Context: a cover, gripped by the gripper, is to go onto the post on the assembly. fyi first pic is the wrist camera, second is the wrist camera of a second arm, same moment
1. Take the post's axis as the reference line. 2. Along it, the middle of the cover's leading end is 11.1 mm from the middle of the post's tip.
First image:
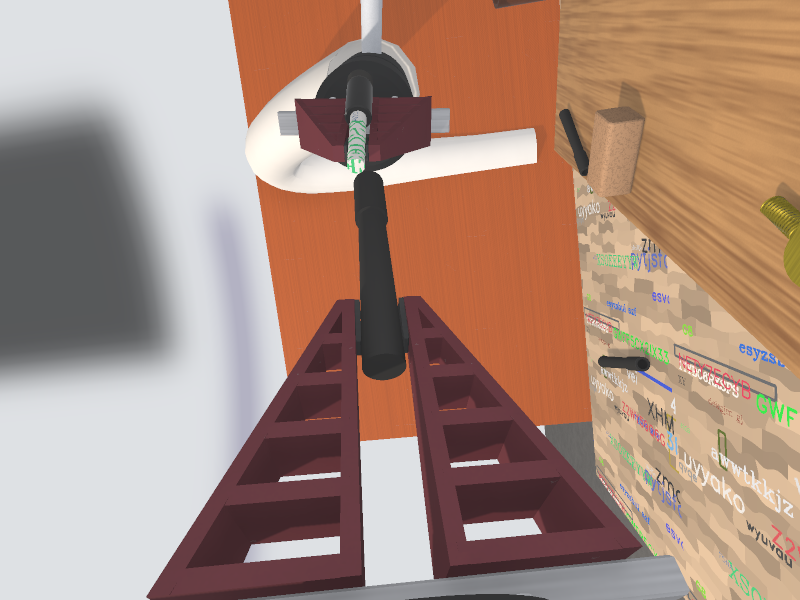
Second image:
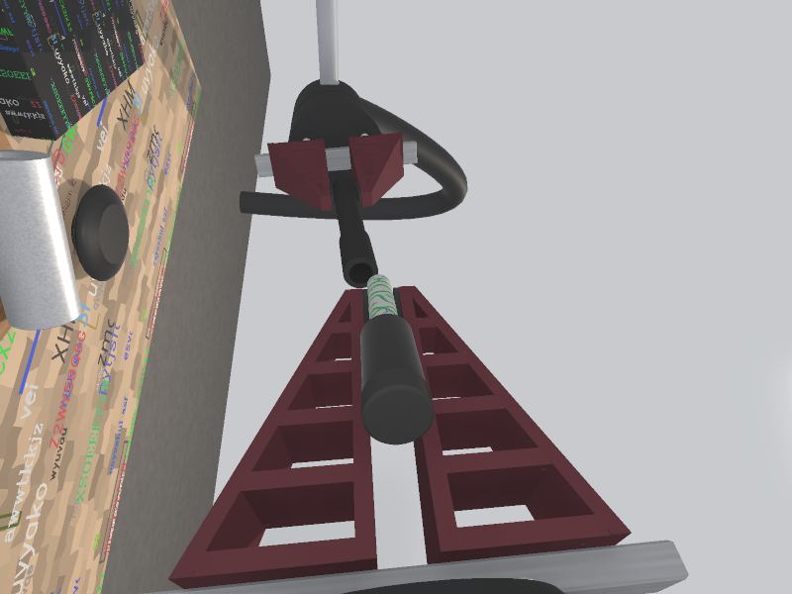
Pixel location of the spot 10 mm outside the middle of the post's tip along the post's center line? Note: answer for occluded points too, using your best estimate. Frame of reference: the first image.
(355, 182)
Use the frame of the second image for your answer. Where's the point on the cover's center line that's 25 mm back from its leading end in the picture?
(354, 241)
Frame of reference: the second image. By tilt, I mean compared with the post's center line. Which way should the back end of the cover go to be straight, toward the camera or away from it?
Away from the camera, by 10°.
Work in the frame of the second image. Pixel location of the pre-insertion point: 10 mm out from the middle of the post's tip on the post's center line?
(377, 274)
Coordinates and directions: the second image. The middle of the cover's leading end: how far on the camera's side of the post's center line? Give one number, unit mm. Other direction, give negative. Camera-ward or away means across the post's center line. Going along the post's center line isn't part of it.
0.6
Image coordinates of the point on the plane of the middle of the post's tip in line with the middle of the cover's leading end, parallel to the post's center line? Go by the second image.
(361, 285)
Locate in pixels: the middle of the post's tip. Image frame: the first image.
(355, 166)
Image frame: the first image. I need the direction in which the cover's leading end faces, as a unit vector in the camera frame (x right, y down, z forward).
[-0.10, -0.71, 0.70]
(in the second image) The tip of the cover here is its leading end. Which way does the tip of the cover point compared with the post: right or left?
Right
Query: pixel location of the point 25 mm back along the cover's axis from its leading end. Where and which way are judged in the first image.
(371, 220)
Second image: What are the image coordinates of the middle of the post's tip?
(378, 285)
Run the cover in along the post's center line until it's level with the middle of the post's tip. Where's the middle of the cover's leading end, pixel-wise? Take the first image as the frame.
(368, 165)
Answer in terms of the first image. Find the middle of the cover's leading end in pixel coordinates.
(368, 183)
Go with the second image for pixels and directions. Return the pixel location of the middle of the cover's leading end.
(360, 273)
